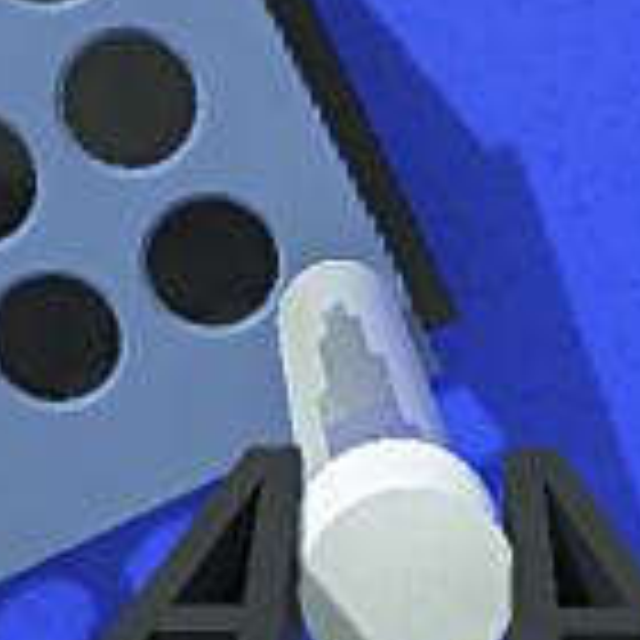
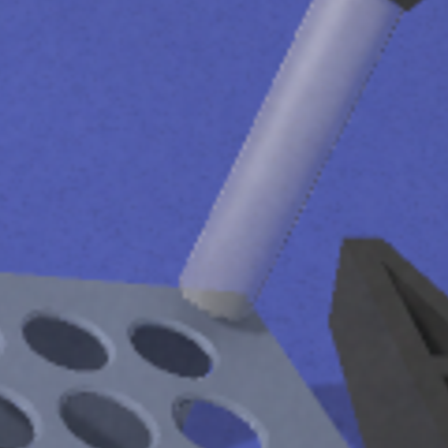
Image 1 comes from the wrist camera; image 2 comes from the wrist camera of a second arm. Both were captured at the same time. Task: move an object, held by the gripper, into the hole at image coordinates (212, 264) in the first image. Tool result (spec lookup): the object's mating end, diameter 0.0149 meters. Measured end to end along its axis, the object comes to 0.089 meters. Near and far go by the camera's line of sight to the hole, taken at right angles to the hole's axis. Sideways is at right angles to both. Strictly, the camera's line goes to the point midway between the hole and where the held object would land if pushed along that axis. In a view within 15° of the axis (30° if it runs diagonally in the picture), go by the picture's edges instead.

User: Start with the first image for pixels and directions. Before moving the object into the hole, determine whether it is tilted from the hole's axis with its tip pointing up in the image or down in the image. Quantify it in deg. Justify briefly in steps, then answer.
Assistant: Tip at [338, 317]
50 mm back along its center line: [371, 443]
If it were straight, that would be at [332, 423]
The difference has a component of 21.0 px down in the image
At about 9.74 px/mm, that's 21.0 / 9.74 = 2.2 mm
Its tail end leans asin(2.2 / 50) = 3° that way, so its tip points up in the image
Final answer: Up, 3°

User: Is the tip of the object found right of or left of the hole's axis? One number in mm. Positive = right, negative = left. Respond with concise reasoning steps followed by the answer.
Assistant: Tip at [338, 317], hole at [212, 264]
Gap along the axis ≈ 3.4 mm
Pushed straight in, it lands at [338, 311]
Its miss has a component of 125.0 px right
Scale that way ≈ 8.13 px/mm
Offset = 125.0 / 8.13 = 15.4 mm
Final answer: 15.4

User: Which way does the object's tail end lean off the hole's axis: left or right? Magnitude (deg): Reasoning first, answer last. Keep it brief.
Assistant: Tip at [338, 317]
50 mm back along its center line: [371, 443]
If it were straight, that would be at [332, 423]
The difference has a component of 38.2 px right
At about 10.09 px/mm, that's 38.2 / 10.09 = 3.8 mm
Its tail end leans asin(3.8 / 50) = 4° that way, so its tip points left
Final answer: Right, 4°

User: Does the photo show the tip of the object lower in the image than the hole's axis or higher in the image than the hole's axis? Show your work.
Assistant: Tip at [338, 317], hole at [212, 264]
Gap along the axis ≈ 3.4 mm
Pushed straight in, it lands at [338, 311]
Its miss has a component of 47.7 px down in the image
Scale that way ≈ 7.99 px/mm
Offset = 47.7 / 7.99 = 6.0 mm
Final answer: Lower

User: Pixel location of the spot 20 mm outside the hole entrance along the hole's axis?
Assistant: [200, 297]

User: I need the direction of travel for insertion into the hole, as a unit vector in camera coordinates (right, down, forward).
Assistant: [-0.02, -0.27, 0.96]

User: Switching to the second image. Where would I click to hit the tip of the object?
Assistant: [212, 300]

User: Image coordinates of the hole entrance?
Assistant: [173, 346]

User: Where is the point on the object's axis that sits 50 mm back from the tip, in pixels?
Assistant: [325, 70]

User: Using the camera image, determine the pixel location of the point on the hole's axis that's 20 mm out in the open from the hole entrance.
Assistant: [212, 259]

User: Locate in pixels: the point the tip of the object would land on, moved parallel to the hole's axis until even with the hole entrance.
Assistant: [206, 313]
